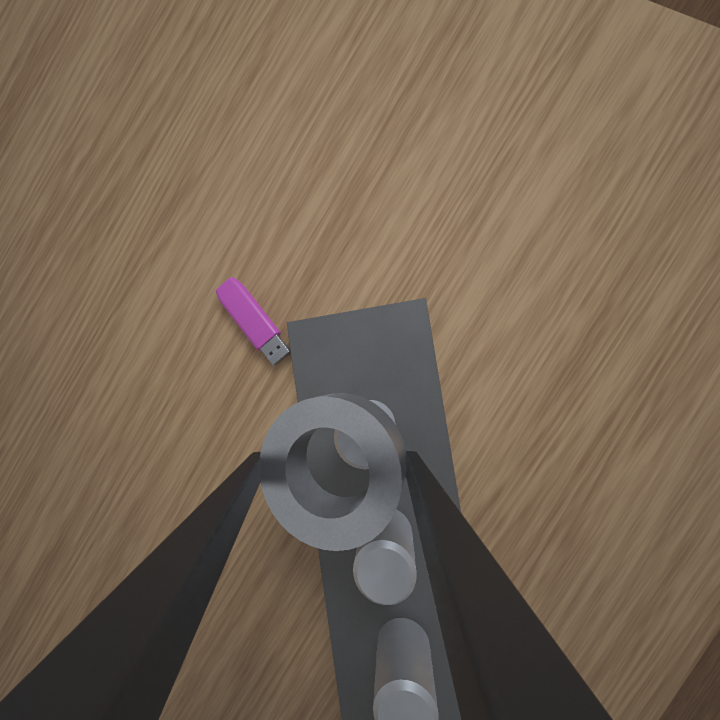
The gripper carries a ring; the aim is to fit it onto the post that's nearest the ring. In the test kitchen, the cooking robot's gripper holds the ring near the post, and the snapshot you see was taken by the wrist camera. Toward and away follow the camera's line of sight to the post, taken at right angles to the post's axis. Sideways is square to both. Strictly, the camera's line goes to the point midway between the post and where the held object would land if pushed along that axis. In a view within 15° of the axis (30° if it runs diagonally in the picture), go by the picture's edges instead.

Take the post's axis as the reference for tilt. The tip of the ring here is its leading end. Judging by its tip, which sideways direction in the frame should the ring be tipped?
Left
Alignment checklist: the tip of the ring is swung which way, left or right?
right
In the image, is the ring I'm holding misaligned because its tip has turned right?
Yes
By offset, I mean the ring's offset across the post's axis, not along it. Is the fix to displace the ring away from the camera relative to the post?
No
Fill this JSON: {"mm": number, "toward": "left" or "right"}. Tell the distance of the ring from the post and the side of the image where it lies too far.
{"mm": 4.1, "toward": "left"}
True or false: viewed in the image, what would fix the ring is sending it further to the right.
True
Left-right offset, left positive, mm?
4.1 mm
